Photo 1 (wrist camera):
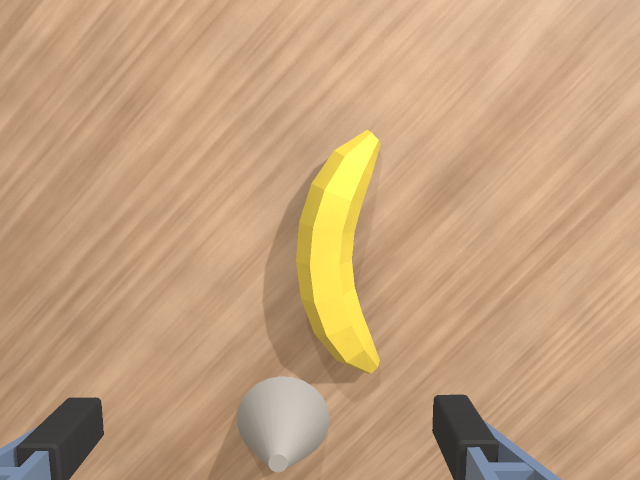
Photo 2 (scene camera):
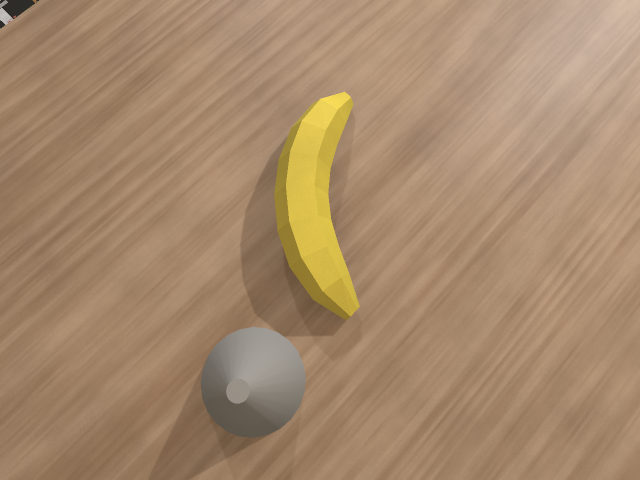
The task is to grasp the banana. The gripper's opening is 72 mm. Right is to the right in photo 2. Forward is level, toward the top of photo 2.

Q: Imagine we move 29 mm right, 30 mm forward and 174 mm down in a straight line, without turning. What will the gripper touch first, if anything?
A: Nothing
